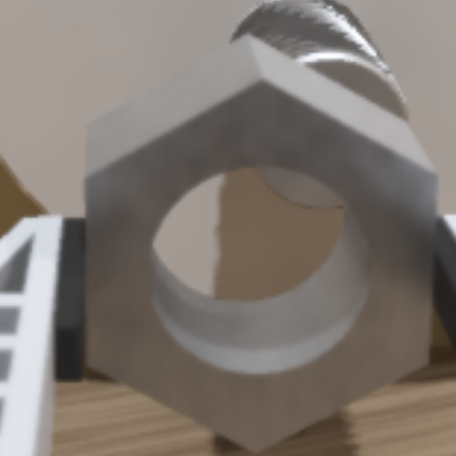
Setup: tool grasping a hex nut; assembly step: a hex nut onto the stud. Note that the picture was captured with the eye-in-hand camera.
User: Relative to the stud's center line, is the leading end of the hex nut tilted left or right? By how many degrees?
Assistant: 0°
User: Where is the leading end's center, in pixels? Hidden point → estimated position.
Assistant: (244, 208)
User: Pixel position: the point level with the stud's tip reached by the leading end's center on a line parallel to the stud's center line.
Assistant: (229, 138)
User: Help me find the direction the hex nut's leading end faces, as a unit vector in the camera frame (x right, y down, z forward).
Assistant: [0.01, -0.27, 0.96]
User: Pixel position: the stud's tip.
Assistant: (327, 133)
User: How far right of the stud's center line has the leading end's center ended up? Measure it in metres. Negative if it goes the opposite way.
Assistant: -0.0109
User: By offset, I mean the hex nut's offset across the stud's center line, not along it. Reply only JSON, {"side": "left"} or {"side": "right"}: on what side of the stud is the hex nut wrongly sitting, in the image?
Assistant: {"side": "left"}
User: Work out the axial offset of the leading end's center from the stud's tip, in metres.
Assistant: 0.0236
